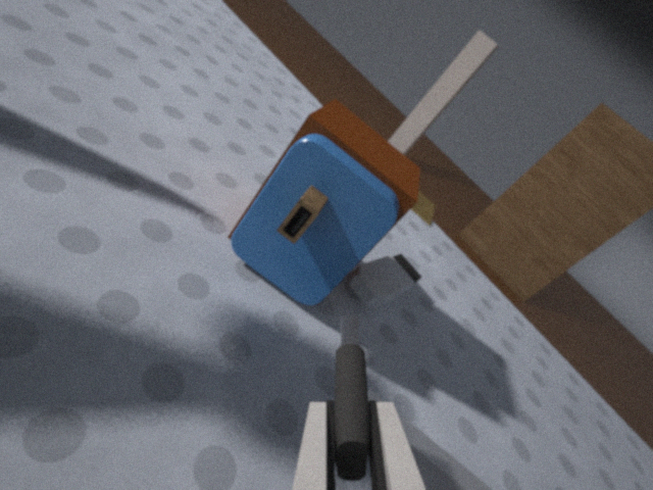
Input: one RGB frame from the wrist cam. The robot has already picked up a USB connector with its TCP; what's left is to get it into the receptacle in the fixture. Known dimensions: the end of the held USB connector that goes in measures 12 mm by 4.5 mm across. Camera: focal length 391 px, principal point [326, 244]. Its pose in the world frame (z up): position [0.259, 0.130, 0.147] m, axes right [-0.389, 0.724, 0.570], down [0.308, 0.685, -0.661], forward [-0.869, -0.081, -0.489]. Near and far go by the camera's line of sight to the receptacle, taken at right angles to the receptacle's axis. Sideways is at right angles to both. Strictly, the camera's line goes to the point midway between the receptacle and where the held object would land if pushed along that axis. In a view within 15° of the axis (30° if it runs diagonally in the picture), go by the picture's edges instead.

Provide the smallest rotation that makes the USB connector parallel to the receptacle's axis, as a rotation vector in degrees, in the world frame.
[-1, 5, -10]
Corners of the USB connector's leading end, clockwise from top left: [341, 315], [358, 315], [356, 349], [340, 348]
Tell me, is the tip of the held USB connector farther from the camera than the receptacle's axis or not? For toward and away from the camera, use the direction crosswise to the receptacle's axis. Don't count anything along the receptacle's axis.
Yes
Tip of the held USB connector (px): [349, 332]
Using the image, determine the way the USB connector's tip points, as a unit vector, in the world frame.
[-0.92, -0.37, -0.09]
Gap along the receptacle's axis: 32 mm
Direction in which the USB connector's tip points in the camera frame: [0.04, -0.48, 0.88]
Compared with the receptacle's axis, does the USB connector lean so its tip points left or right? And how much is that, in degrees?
Left, 10.9°
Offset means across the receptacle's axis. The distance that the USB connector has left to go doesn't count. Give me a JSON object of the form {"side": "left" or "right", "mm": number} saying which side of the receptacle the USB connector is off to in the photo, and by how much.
{"side": "right", "mm": 28}
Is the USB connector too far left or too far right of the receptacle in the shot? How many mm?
Right, 28 mm
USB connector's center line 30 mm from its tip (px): [351, 431]
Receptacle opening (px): [297, 222]
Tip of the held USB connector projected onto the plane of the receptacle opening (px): [365, 273]
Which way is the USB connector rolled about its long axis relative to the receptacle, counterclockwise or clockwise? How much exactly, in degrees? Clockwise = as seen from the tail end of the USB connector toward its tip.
Counterclockwise, 35.6°
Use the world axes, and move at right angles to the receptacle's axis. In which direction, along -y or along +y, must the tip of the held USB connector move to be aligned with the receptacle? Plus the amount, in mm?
-y, 28 mm
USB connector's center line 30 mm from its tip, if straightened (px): [323, 425]
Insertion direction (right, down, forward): [0.23, -0.44, 0.87]
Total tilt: 11.2°
